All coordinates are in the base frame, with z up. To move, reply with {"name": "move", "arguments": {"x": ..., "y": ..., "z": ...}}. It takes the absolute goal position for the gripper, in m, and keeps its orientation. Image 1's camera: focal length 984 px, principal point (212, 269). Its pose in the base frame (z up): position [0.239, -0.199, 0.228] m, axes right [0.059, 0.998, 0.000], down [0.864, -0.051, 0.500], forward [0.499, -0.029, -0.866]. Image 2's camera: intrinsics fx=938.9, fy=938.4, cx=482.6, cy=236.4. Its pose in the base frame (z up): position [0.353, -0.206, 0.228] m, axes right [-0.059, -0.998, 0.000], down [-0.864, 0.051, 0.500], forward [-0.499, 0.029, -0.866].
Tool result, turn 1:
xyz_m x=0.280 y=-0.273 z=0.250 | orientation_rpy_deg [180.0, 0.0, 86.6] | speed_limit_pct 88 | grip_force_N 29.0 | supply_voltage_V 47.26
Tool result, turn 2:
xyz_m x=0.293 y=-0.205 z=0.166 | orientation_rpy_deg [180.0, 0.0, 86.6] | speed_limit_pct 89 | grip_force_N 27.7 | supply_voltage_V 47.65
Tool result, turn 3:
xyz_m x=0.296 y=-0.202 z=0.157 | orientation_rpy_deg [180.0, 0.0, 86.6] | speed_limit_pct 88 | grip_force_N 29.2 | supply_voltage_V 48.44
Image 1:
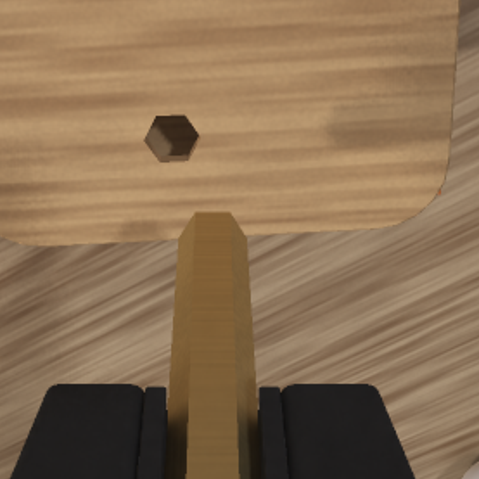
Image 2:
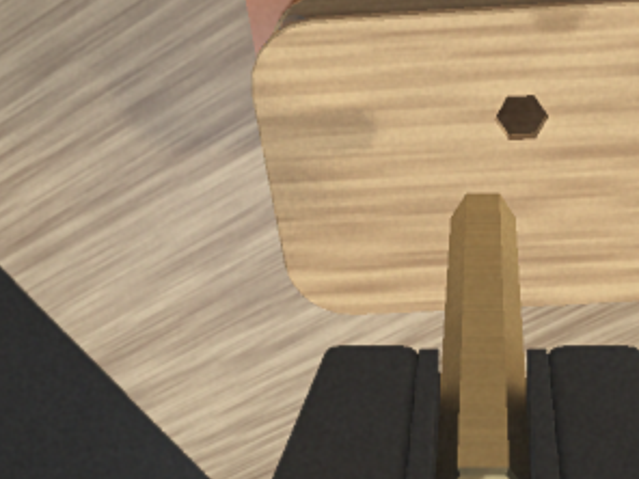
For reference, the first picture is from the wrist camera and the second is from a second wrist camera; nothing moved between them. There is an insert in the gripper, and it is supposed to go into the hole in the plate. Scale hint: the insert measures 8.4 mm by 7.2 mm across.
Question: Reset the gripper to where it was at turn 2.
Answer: {"name": "move", "arguments": {"x": 0.293, "y": -0.205, "z": 0.166}}

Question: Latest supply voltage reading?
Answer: 48.44 V

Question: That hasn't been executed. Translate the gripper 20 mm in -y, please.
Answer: {"name": "move", "arguments": {"x": 0.296, "y": -0.222, "z": 0.157}}
